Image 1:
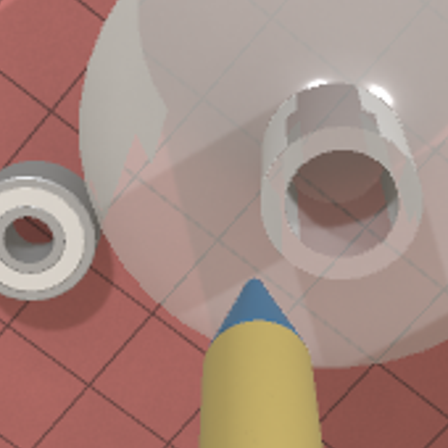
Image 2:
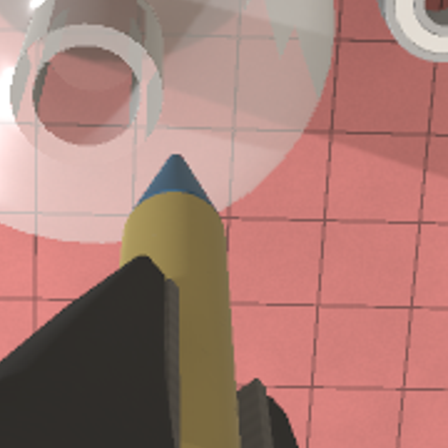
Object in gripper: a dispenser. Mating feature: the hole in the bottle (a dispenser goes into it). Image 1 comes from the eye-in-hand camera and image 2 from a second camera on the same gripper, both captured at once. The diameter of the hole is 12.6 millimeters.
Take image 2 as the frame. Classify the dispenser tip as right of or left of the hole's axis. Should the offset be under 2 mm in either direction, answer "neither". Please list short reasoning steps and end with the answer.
Tip at (175, 161), hole at (86, 96)
Gap along the axis ≈ 8.6 mm
Pushed straight in, it lands at (175, 127)
Its miss has a component of 90.2 px right
Scale that way ≈ 8.54 px/mm
Offset = 90.2 / 8.54 = 10.6 mm
Answer: Right
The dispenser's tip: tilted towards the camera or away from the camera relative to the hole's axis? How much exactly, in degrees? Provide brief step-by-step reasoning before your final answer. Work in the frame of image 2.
If it were straight, the dispenser would be seen about 27° from end-on
It's seen about 25° from end-on
Its tail end leans 27 - 25 = 2° towards the camera, so its tip points away from the camera
Answer: 2° away
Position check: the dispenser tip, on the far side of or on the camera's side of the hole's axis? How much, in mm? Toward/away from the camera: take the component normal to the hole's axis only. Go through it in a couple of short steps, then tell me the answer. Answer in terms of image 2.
Image 2: tip at (175, 161), hole at (86, 96)
Image 1: tip at (254, 287), hole at (341, 204)
Let g be the gap along the axis, d the offset away from image 2's camera, and s the offset to the right in image 2
s ≈ 10.6 mm
In image 2 it looks 5.6 mm out along the axis: 0.41 g + 0.91 d - 0.09 s = 5.6
In image 1 it looks 7.2 mm out along the axis: 0.38 g - 0.71 d + 0.6 s = 7.2
Solving: g = 8.5 mm, d = 3.4 mm
Answer: 3.4 mm to the far side
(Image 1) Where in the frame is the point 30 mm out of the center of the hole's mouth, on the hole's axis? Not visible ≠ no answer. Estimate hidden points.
(361, 338)
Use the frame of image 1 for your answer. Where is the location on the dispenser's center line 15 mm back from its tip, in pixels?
(257, 360)
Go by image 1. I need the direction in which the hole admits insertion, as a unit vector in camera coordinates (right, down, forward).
[0.00, -0.23, 0.97]
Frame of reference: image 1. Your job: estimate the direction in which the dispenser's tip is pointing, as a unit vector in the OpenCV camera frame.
[-0.04, -0.23, 0.97]
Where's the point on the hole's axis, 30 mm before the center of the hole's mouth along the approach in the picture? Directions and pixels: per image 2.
(65, 232)
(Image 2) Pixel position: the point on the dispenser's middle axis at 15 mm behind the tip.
(174, 229)
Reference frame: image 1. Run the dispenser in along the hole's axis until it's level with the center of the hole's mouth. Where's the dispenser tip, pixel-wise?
(255, 252)
